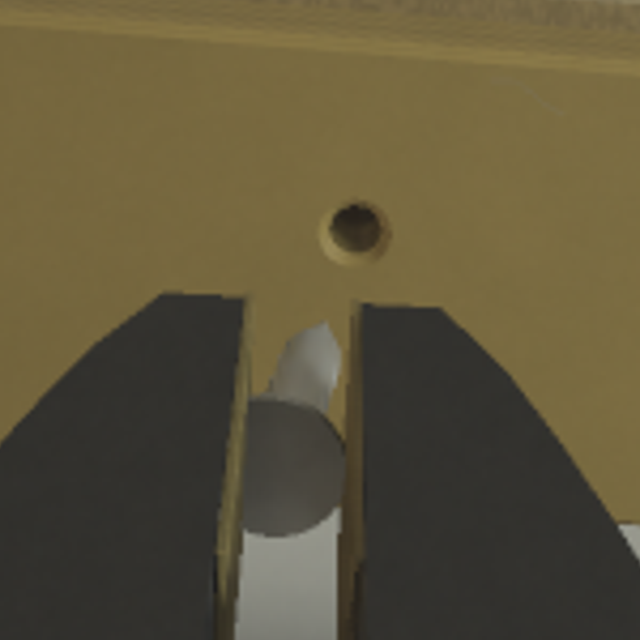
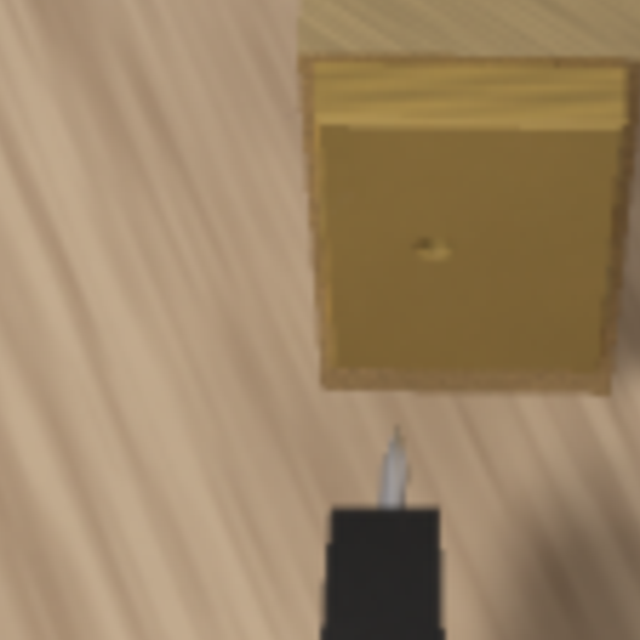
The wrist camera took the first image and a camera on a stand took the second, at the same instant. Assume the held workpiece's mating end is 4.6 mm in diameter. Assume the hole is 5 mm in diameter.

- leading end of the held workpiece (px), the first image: (323, 326)
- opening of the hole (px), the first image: (355, 233)
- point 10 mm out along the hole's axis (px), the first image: (351, 273)
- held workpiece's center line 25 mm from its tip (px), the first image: (274, 458)
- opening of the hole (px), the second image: (432, 248)
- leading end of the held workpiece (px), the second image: (397, 429)
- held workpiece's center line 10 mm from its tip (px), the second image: (393, 485)
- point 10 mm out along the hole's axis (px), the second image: (431, 300)
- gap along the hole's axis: 33.7 mm
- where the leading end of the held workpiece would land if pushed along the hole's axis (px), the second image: (402, 253)
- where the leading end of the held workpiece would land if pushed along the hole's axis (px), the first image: (339, 182)

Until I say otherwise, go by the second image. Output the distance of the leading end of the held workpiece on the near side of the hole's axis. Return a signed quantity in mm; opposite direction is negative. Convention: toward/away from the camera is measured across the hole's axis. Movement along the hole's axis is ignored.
-1.9

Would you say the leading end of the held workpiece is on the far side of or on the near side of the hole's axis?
far side

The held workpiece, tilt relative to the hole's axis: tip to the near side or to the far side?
near side

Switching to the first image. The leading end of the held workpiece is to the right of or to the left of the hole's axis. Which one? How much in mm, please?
left, 1.9 mm

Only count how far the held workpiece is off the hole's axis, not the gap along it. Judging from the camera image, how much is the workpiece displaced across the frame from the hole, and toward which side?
1.9 mm toward the left
